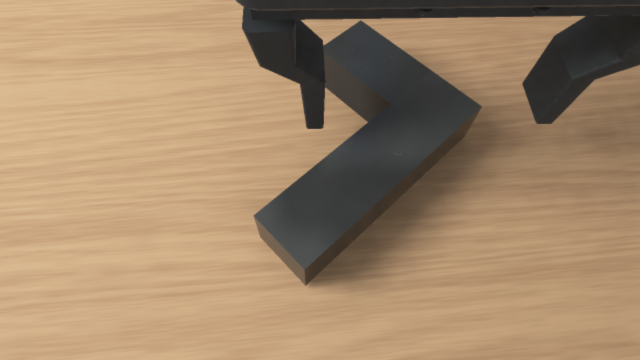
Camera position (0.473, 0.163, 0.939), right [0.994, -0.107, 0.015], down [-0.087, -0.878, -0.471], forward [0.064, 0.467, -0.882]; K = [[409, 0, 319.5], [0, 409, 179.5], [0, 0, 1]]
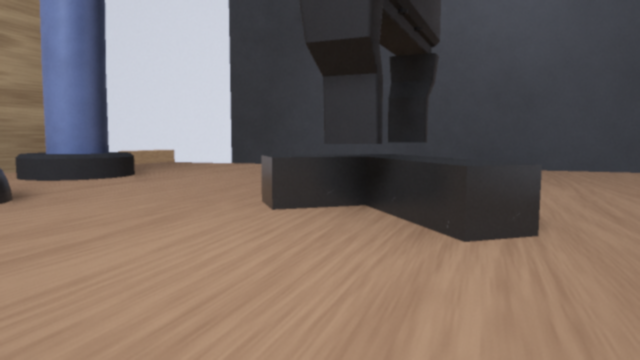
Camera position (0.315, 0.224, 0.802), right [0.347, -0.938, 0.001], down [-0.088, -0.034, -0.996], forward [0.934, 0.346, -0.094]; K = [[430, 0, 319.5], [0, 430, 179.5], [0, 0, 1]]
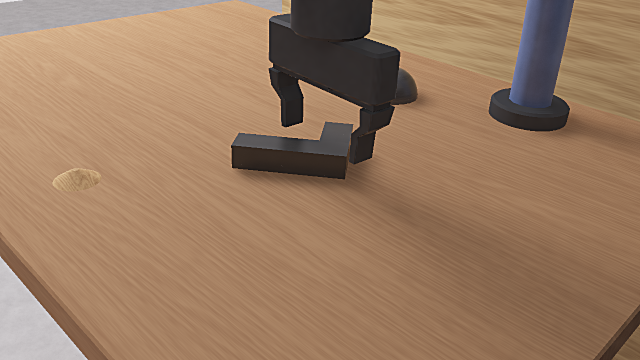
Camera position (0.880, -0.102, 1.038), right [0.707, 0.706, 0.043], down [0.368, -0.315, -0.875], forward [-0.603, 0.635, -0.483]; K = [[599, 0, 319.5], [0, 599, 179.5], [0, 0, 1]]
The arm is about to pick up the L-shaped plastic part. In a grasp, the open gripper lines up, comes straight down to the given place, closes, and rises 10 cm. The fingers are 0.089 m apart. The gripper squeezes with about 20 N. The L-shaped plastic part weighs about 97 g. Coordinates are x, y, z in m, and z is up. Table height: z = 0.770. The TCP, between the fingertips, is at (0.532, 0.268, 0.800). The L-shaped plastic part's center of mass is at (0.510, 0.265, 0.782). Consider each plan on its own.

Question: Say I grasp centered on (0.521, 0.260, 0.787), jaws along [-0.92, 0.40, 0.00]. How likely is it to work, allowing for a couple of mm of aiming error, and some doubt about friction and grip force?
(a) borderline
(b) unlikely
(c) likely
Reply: c

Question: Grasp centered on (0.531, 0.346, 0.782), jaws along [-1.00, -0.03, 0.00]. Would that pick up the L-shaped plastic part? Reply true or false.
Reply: false
